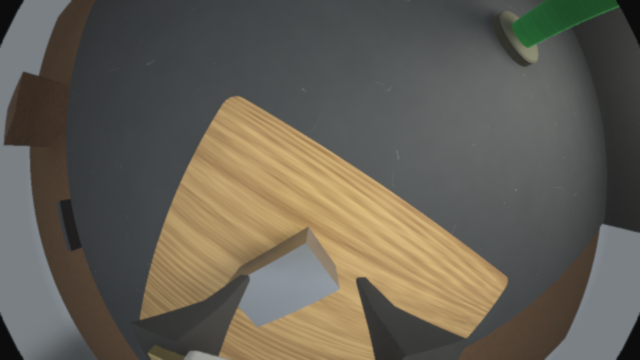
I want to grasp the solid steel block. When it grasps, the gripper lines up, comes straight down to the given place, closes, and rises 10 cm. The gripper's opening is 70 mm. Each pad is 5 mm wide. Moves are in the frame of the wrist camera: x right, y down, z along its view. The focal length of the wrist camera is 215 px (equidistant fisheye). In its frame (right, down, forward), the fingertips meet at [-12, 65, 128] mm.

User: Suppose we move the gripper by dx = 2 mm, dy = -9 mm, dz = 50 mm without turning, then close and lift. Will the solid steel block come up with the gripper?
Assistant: No

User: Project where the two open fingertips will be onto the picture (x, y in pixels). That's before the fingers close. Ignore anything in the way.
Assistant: [268, 244] and [349, 245]

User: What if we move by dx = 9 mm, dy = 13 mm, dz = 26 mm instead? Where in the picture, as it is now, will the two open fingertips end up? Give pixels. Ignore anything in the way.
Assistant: [272, 279] and [361, 279]

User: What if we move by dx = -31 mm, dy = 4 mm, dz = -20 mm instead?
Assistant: [196, 290] and [306, 302]
